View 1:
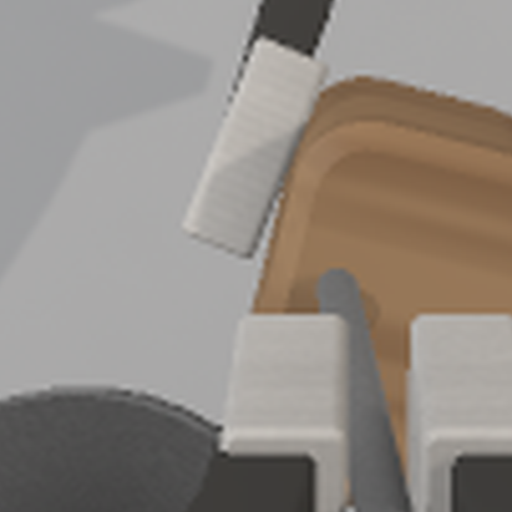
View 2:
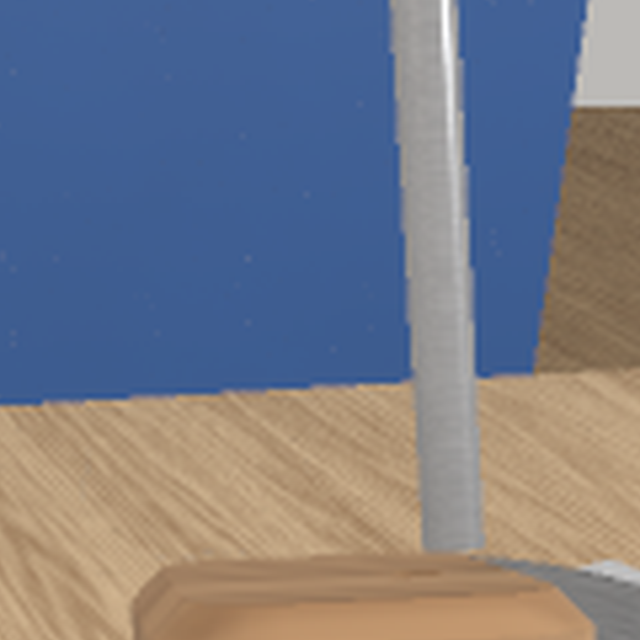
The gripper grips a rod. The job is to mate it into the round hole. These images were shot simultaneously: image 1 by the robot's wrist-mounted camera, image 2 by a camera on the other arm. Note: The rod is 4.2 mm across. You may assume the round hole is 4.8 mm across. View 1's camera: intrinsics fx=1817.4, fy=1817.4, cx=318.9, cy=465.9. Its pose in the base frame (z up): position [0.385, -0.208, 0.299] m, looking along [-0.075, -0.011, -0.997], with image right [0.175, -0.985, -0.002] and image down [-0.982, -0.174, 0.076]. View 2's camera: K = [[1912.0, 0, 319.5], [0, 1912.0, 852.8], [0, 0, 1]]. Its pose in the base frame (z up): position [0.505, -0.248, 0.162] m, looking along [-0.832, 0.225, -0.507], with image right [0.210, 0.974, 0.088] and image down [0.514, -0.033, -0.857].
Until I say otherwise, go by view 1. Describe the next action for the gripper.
Tilt the rod's back end 3° to the left, pivoting on its tip. Shift the rod 1.9 mm to the right and 3.1 mm further from the camera. Then push it straight in.
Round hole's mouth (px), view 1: (356, 311)
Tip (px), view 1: (337, 288)
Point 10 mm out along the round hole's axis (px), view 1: (357, 343)
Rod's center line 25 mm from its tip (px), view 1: (353, 367)
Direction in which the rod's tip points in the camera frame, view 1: [-0.05, -0.37, 0.93]
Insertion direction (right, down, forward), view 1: [0.01, -0.39, 0.92]
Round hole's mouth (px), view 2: (409, 574)
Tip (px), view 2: (453, 548)
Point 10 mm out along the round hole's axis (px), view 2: (406, 425)
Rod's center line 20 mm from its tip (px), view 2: (436, 238)
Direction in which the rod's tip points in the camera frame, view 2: [0.07, 0.96, 0.27]
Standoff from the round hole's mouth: 1.8 mm
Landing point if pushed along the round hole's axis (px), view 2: (454, 575)
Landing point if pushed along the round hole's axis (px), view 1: (337, 283)
